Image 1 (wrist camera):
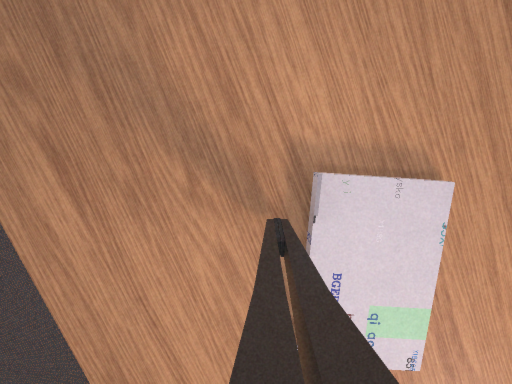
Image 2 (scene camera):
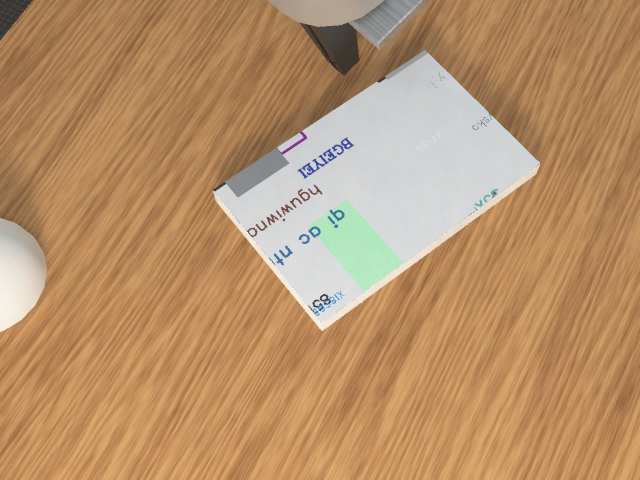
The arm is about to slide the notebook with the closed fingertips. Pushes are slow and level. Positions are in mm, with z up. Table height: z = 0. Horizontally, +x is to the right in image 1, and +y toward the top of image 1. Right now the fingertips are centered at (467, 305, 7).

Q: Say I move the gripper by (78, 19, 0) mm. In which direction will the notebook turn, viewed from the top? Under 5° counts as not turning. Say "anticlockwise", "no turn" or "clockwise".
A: clockwise
